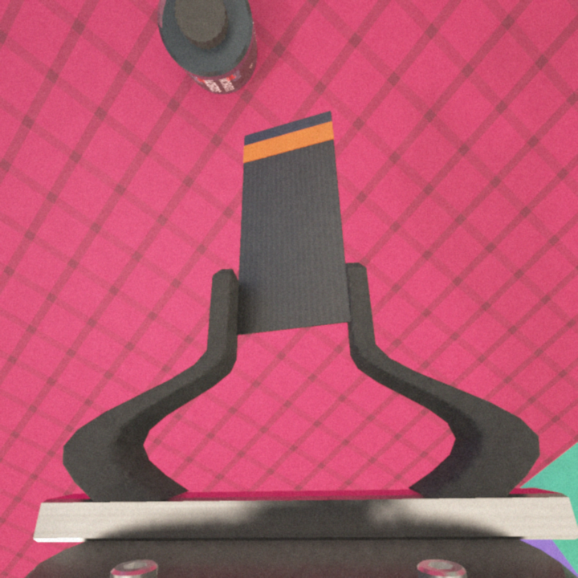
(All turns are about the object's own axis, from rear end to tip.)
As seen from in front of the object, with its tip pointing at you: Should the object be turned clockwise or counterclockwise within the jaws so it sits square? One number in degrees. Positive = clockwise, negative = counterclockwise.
-14.2
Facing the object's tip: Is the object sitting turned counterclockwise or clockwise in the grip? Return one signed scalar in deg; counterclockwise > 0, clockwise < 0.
-14.2
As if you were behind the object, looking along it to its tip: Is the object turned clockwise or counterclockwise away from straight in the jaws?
counterclockwise
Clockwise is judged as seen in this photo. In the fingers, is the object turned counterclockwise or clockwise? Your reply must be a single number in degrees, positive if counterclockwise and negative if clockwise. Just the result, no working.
14.2
